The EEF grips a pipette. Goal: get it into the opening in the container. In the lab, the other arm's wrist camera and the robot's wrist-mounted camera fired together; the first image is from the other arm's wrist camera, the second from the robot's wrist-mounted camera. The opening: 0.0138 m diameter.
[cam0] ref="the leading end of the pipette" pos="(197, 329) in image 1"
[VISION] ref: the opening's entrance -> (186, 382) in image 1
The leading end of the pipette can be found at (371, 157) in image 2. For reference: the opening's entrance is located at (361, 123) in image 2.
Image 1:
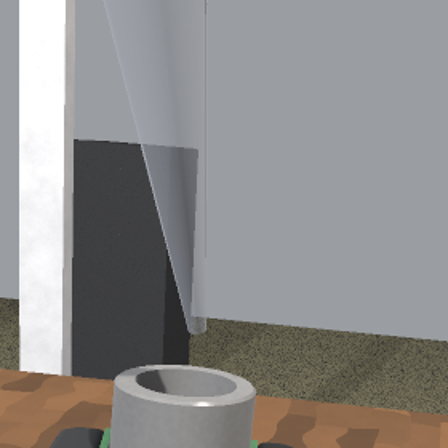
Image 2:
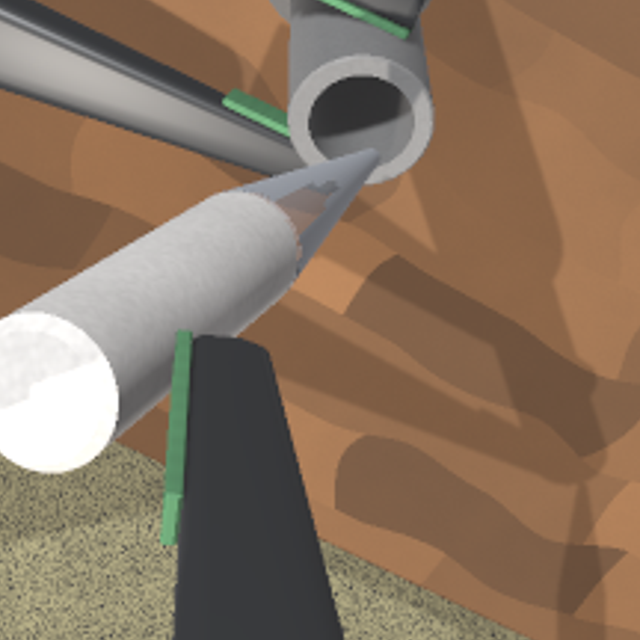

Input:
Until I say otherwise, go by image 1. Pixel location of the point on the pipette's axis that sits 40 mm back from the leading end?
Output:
(159, 27)

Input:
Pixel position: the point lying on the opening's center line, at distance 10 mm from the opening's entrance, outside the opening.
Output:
(193, 310)

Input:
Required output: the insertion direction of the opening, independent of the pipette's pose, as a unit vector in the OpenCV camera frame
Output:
[-0.12, 0.97, 0.21]

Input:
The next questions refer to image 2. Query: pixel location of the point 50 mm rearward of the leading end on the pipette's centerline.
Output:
(235, 254)

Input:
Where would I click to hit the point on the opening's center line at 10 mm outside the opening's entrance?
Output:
(363, 160)

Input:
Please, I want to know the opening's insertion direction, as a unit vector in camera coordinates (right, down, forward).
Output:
[-0.03, -0.48, 0.88]

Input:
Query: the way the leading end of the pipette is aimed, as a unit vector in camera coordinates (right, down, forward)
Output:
[0.26, -0.18, 0.95]

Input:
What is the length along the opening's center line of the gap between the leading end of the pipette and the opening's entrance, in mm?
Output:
7.1 mm

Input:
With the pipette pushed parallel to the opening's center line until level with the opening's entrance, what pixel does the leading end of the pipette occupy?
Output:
(369, 131)

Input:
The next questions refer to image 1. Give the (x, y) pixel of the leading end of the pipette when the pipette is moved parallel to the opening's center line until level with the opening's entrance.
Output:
(192, 380)

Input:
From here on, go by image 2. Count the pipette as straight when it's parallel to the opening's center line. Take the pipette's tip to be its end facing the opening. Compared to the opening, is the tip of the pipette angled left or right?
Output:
Right.

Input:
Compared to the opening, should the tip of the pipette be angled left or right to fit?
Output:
Left.

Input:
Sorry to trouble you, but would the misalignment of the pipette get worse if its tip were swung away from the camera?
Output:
Yes

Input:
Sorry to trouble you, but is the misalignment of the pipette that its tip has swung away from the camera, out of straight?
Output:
Yes

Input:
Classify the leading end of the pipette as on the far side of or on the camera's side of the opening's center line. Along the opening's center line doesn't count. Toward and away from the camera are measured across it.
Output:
Far side

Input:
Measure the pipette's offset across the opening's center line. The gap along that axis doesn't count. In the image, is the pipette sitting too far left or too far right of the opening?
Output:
Right

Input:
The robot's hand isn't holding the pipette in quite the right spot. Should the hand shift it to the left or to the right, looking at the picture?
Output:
It should shift it to the left.

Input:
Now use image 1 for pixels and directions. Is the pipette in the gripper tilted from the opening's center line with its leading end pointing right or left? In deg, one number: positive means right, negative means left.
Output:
10

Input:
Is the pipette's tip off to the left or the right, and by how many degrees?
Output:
The right, 10°
